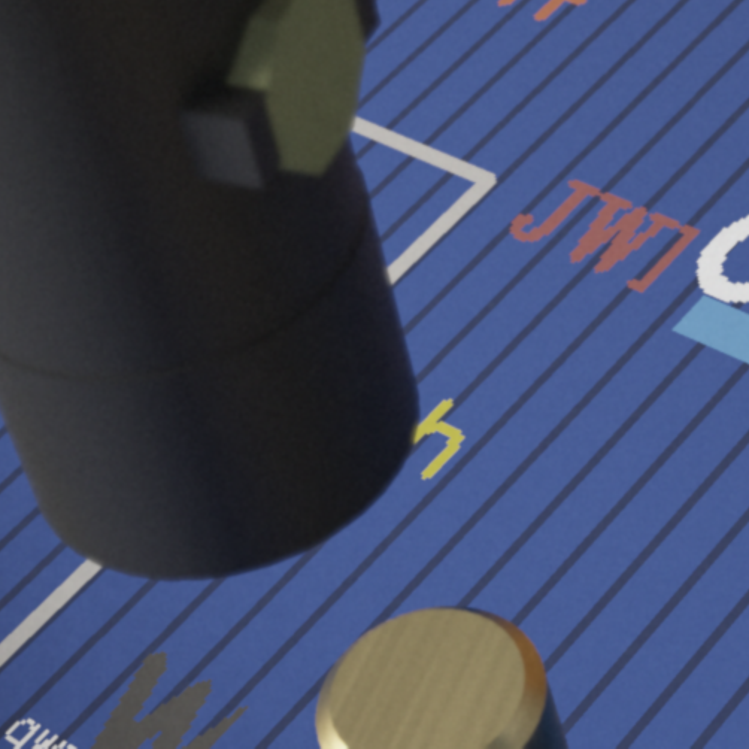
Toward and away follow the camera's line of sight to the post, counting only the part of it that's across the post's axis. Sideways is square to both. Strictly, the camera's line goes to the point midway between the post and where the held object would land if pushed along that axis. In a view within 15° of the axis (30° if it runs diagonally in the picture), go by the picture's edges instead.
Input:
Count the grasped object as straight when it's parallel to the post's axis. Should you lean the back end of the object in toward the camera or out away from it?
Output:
toward
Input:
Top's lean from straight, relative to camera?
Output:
2° away from the camera.
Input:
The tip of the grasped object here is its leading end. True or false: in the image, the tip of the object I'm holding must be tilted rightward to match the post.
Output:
True
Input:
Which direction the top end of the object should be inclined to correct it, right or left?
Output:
It should be inclined to the left.
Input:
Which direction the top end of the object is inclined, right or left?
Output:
It is inclined to the right.
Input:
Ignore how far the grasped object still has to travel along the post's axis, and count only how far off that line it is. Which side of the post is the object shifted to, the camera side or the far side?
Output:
The camera side, 13.9 mm.
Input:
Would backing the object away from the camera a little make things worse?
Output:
No
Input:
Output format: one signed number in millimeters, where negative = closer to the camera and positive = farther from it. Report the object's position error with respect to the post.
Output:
-13.9
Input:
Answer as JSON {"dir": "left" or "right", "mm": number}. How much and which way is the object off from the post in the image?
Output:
{"dir": "left", "mm": 8.9}
